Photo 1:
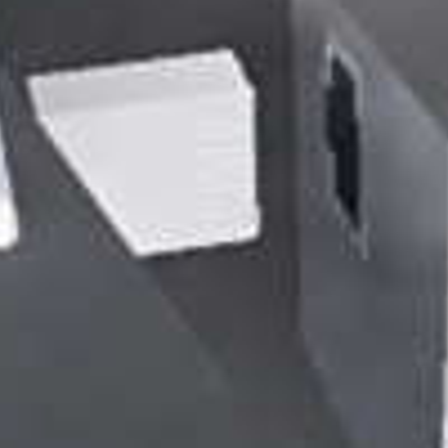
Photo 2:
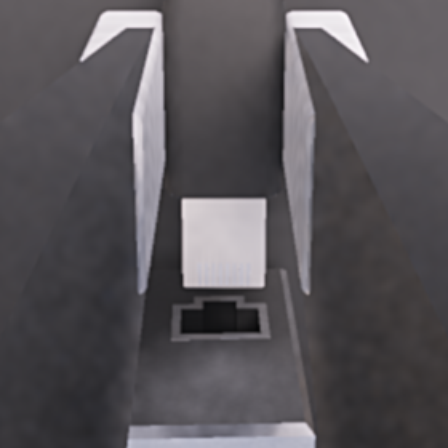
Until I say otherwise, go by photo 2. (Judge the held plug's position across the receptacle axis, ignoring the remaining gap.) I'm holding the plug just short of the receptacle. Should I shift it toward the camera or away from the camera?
I should shift it toward the camera.
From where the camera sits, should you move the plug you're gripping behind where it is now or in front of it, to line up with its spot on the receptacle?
In front
